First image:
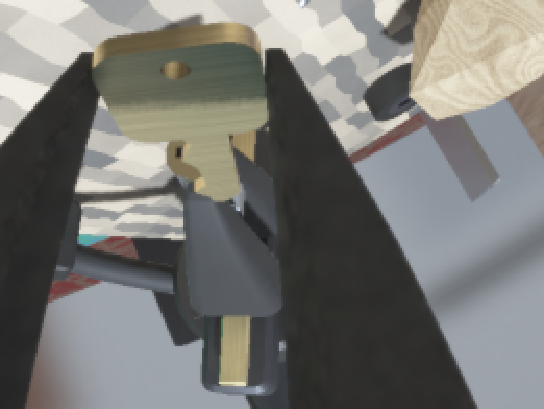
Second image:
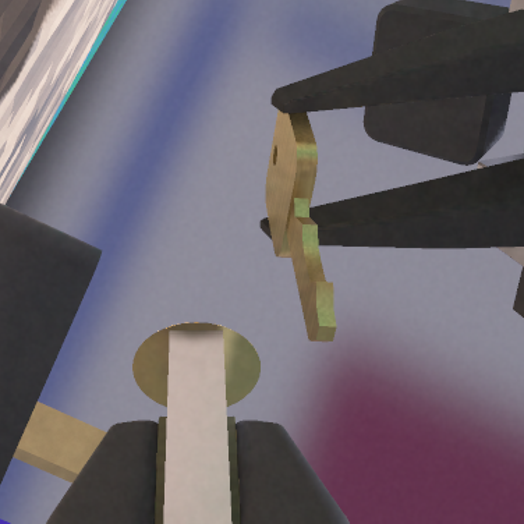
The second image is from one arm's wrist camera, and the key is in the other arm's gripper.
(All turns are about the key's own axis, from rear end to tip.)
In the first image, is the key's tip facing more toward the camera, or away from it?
away
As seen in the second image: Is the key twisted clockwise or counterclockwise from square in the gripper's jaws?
clockwise
